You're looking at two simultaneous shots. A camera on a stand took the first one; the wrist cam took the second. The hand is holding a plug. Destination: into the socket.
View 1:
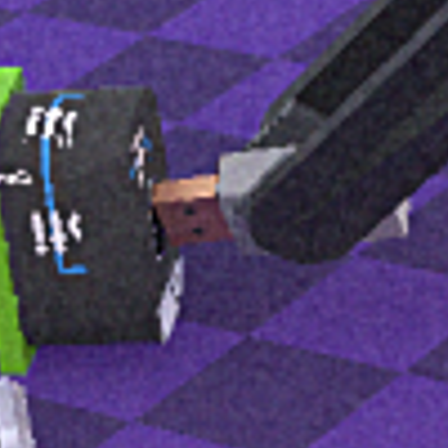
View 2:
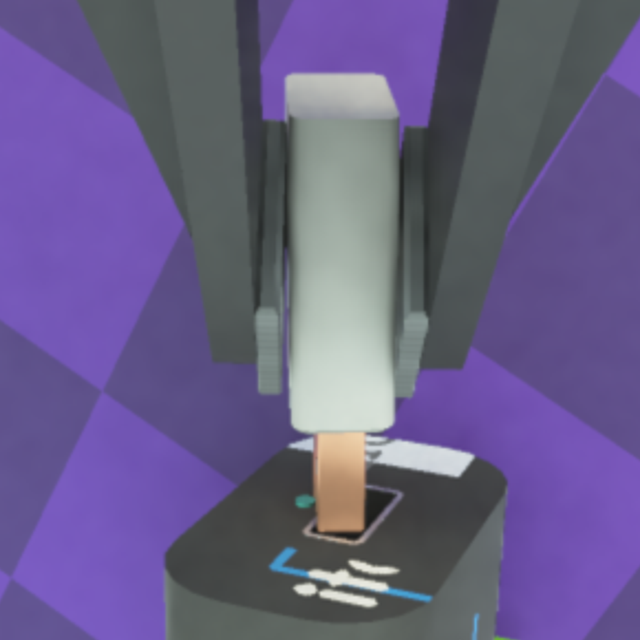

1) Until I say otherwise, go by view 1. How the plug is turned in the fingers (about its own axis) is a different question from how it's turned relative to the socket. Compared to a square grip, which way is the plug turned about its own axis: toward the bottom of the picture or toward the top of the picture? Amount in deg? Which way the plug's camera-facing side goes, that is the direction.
2.6 deg down

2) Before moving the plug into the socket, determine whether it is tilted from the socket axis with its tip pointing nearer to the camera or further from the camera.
Further

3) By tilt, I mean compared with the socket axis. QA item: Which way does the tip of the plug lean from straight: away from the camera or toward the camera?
The tip leans 2.8° away from the camera.

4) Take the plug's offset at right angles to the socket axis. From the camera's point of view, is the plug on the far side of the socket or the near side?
The far side

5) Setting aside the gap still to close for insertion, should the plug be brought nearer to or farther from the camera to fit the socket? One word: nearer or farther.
nearer

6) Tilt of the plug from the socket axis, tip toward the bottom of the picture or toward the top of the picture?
Down

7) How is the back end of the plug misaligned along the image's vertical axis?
Tilted up

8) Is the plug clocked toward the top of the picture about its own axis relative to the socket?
No

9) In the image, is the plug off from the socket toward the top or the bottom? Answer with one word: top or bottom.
top

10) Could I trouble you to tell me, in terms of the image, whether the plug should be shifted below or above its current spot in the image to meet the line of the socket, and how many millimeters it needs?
Below, 1 mm
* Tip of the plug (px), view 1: [162, 215]
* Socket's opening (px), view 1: [156, 219]
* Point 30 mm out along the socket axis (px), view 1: [330, 213]
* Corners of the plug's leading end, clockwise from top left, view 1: [153, 182], [173, 226], [171, 247], [151, 203]
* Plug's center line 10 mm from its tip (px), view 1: [219, 208]
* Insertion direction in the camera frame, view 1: [-0.98, 0.03, 0.20]
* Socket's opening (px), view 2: [354, 512]
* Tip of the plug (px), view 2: [337, 502]
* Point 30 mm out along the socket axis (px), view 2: [367, 216]
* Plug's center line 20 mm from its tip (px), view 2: [338, 316]
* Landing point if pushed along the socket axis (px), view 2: [337, 508]
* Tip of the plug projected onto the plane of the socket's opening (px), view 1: [158, 215]

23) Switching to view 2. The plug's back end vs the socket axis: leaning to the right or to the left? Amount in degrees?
1.5 deg left

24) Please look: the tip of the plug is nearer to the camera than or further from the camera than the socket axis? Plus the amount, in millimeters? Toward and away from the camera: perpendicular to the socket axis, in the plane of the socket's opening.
1 mm further
